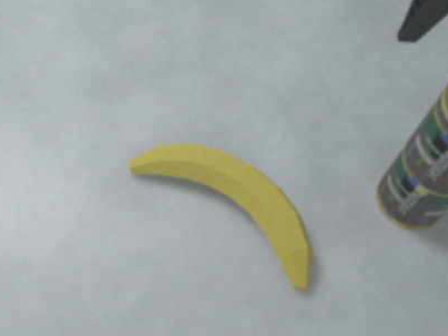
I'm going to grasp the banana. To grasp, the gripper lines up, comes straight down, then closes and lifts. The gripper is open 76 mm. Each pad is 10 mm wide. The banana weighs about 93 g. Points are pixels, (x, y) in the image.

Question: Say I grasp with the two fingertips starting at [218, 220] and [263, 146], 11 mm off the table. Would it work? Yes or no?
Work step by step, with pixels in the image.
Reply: Way in: clear.
The fingers overlap it by 18 mm from their tips.
Width at the pads: 34 mm
Once gripped, the pads press on it about 5° from head-on.
Weight: about 93 g
Center of mass: [235, 191], 10 mm horizontally from the middle of where it's gripped
The pads can hold that.
Answer: Yes
